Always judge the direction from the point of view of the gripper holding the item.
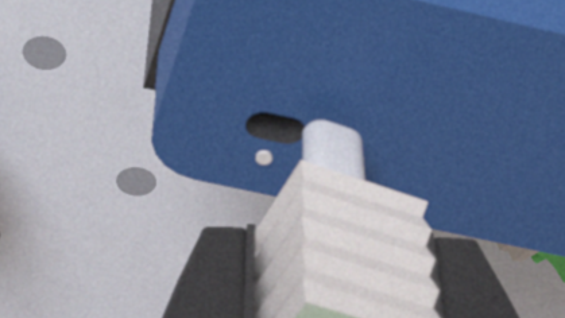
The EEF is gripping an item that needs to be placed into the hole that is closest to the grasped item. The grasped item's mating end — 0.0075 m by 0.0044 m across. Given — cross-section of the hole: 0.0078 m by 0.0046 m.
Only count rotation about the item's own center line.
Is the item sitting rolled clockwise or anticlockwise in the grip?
Clockwise

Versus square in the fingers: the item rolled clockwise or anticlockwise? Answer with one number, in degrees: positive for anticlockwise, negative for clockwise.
-21

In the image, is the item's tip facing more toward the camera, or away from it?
Away
